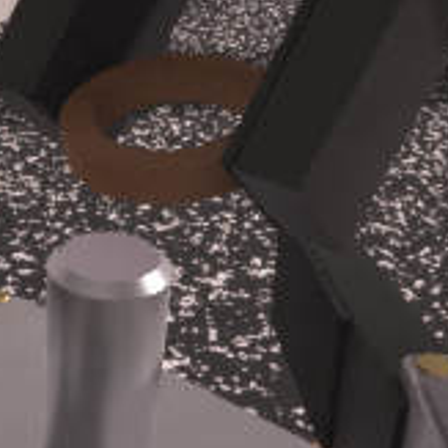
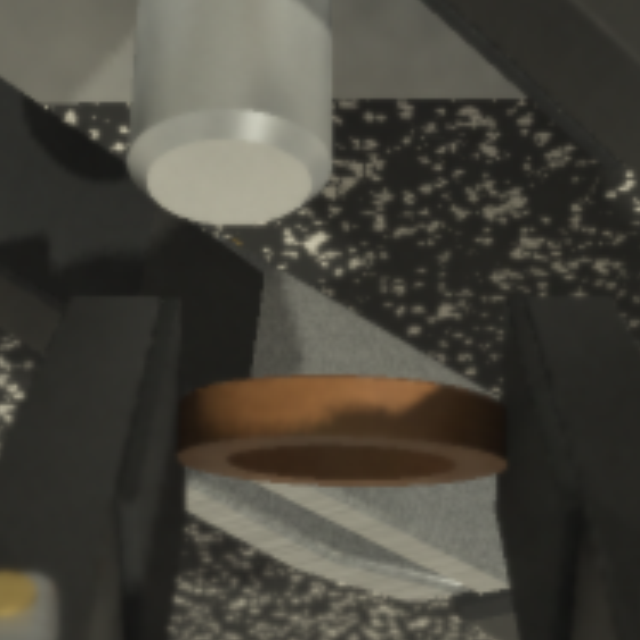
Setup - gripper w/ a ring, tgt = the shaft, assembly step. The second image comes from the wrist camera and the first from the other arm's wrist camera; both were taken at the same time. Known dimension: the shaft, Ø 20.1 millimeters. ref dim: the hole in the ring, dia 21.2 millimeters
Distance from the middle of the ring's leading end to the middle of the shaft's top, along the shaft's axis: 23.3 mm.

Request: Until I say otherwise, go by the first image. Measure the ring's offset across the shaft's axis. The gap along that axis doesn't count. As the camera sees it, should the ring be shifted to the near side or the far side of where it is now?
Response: the far side

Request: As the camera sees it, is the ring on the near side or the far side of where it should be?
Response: the near side

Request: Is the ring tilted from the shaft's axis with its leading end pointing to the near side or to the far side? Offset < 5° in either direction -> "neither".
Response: Far side

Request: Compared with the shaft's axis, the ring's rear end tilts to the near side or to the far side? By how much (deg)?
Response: 11° to the near side

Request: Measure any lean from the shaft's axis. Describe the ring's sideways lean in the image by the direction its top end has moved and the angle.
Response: Left, 9°

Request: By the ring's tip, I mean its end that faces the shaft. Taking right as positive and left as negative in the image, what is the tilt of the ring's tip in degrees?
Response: 9°

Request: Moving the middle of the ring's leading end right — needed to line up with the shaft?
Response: No

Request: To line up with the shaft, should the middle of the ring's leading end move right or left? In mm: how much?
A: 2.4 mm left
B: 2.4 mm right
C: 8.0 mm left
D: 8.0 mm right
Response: C
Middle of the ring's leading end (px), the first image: (174, 140)
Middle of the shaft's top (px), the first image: (110, 255)
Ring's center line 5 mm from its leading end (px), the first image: (171, 108)
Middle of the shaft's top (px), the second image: (228, 183)
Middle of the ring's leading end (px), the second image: (343, 407)
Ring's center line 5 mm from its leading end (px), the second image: (341, 460)
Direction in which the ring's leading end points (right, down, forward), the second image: [0.03, -0.98, 0.19]
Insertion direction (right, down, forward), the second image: [0.00, -0.91, 0.42]
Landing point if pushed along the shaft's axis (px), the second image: (341, 192)
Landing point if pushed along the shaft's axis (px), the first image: (159, 284)

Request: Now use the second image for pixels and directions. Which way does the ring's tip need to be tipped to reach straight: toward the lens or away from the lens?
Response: Away from the lens, by 14°.

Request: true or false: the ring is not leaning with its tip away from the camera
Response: true

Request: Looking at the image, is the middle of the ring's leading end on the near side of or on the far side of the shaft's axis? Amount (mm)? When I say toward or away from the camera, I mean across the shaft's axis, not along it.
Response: 1.4 mm to the far side

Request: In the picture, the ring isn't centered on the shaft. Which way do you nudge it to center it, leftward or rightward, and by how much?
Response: Leftward, 11.0 mm

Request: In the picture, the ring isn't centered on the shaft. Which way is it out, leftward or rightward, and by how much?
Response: Rightward, 11.0 mm
